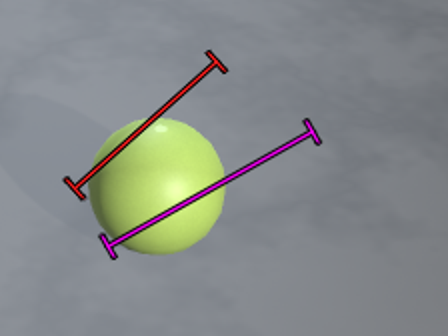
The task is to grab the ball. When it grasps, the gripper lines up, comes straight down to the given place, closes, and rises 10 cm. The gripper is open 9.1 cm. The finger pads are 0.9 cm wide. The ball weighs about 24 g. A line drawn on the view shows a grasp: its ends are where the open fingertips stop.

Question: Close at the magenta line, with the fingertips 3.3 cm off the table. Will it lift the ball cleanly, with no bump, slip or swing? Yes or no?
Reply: No
